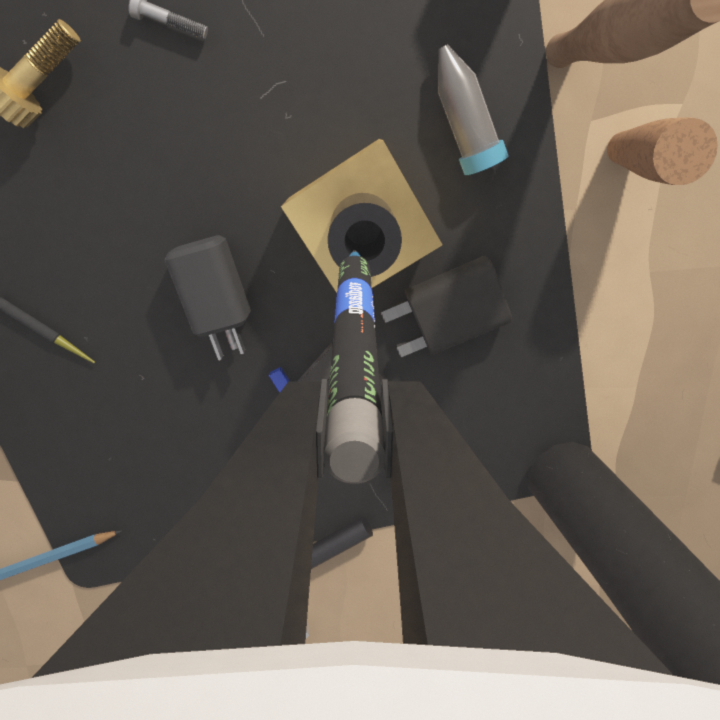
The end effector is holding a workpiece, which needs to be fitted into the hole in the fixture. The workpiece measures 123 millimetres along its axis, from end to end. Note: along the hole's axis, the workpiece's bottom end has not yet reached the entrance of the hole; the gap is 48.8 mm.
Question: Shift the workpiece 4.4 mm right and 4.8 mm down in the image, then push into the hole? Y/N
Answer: No. Tilt the workpiece's rear end 4° up in the image, pivoting on its leading end. Then make that move, and guide it straight in.
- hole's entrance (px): (364, 240)
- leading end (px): (354, 251)
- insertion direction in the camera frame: [-0.02, -0.35, 0.94]
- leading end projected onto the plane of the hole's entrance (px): (353, 229)
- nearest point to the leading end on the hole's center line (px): (368, 266)
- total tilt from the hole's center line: 4°
